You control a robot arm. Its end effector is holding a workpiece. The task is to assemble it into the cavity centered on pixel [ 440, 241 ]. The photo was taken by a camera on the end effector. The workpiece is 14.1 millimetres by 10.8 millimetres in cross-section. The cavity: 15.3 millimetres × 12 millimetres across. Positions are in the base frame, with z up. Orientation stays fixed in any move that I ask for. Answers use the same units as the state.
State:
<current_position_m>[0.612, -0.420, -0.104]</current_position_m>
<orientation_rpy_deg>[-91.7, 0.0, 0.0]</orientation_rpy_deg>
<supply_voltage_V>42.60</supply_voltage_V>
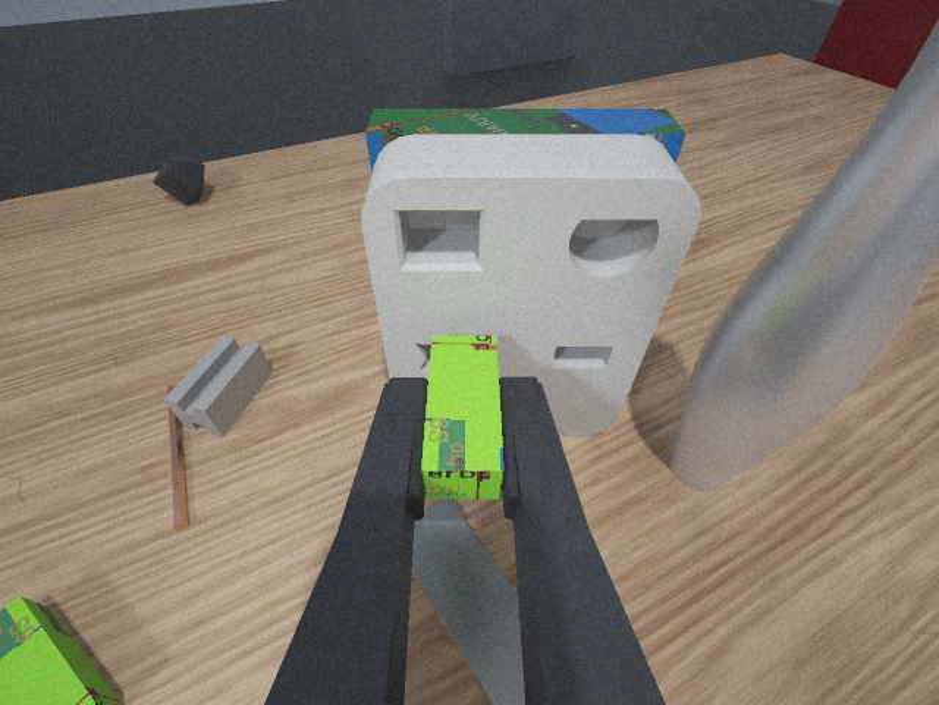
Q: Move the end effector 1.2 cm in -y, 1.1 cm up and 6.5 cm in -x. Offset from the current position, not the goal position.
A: [-0.065, -0.012, 0.011]
